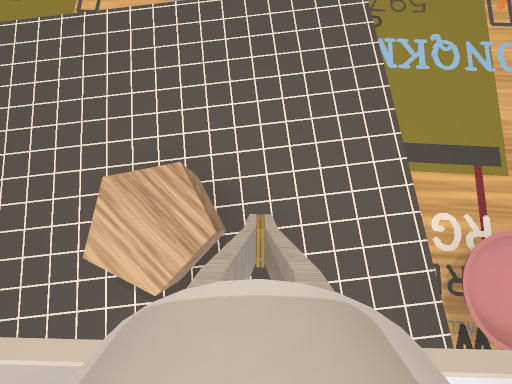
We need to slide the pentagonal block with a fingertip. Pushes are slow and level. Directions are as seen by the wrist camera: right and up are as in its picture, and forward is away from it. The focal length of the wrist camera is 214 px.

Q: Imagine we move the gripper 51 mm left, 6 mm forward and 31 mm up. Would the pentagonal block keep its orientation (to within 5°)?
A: No

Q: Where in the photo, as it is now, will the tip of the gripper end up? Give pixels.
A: (185, 183)

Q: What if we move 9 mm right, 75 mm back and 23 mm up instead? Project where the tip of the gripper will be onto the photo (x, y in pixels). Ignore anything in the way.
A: (294, 199)

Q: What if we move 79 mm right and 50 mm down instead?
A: (381, 307)

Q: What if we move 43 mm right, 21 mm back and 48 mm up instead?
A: (339, 149)

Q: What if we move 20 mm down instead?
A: (260, 261)
